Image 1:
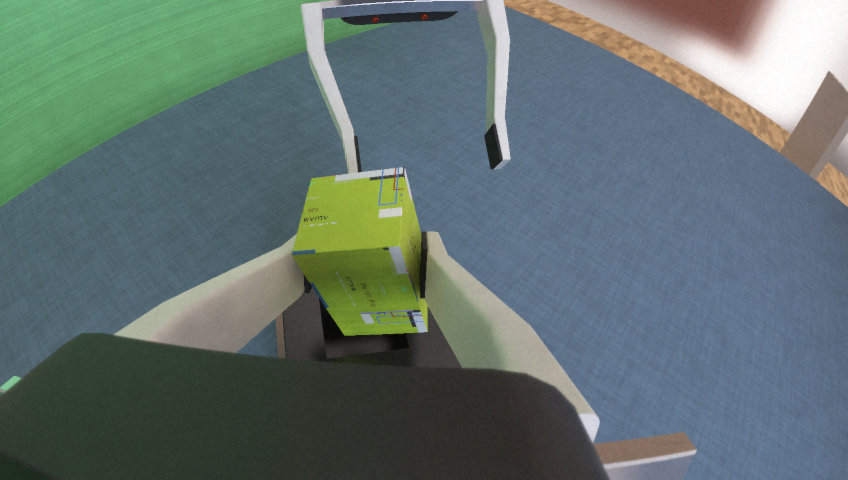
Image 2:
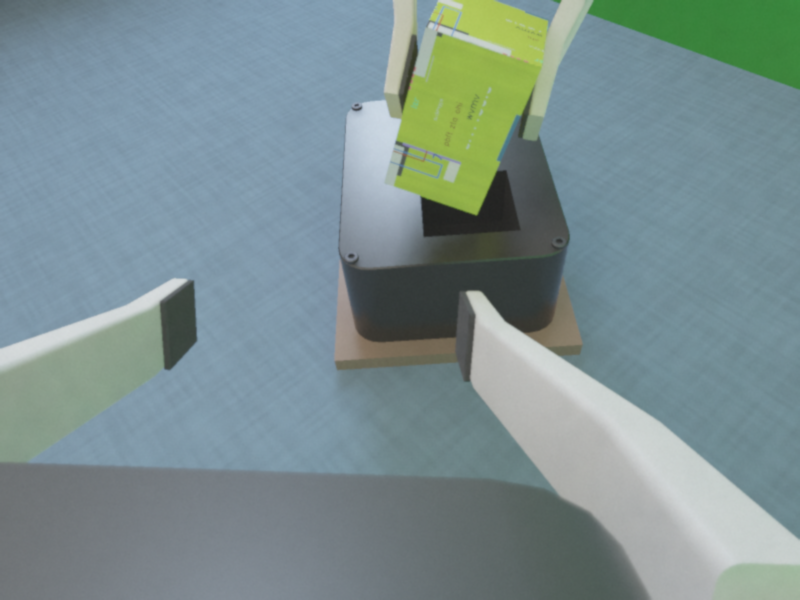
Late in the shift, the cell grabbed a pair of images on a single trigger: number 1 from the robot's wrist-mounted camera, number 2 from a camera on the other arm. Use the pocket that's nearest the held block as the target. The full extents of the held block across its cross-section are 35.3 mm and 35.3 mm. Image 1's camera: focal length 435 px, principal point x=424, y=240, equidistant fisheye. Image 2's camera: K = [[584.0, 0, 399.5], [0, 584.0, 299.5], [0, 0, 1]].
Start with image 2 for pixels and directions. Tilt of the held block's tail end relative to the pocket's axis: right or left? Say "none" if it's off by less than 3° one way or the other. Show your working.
Tip at x=439, y=171
50 mm back along its center line: x=482, y=47
If it were straight, that would be at x=435, y=43
The difference has a component of 47.5 px right
At about 3.18 px/mm, that's 47.5 / 3.18 = 14.9 mm
Its tail end leans asin(14.9 / 50) = 17° that way, so its tip points left
Answer: Right

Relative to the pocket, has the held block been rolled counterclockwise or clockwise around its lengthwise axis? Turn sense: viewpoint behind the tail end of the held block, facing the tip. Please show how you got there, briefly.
Across its tip, its midline runs from x=395, y=156 to x=482, y=186
Matched to the pocket, that would run from x=393, y=163 to x=482, y=179
So it's rolled about 15° clockwise
Answer: Clockwise

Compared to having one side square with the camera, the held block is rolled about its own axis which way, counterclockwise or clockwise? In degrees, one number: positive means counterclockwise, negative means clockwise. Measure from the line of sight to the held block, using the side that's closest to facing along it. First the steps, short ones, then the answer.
Across its tip, its midline runs from x=395, y=156 to x=482, y=186
Square to the camera, that would run from x=395, y=156 to x=482, y=187
So it's rolled about 1° counterclockwise
Answer: 1
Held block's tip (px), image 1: x=387, y=297
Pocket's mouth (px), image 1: x=361, y=318
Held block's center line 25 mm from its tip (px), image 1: x=373, y=265
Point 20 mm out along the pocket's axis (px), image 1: x=363, y=293
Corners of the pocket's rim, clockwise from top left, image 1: x=317, y=289, x=392, y=282, x=409, y=347, x=326, y=358
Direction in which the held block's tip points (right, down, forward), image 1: [0.15, 0.62, 0.77]
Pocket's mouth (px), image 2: x=466, y=202
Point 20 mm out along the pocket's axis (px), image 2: x=467, y=160
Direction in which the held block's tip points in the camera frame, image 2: [-0.23, 0.63, 0.74]
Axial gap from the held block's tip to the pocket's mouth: 15.4 mm
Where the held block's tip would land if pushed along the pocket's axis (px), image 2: x=439, y=203
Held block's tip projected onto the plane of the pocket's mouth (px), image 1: x=384, y=316
